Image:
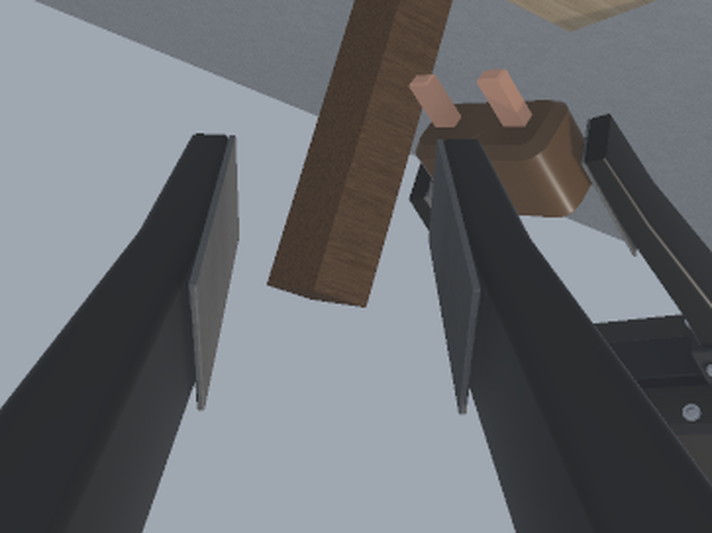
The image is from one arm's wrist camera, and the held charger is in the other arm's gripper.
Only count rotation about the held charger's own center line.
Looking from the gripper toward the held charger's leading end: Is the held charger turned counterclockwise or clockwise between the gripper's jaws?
counterclockwise
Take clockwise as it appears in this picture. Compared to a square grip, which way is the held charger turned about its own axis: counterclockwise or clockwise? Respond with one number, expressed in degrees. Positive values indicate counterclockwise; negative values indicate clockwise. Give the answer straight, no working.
-18.8
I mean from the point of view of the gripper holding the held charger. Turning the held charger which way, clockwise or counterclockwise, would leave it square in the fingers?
clockwise
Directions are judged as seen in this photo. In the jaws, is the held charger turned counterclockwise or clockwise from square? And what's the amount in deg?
clockwise, 18.8 degrees
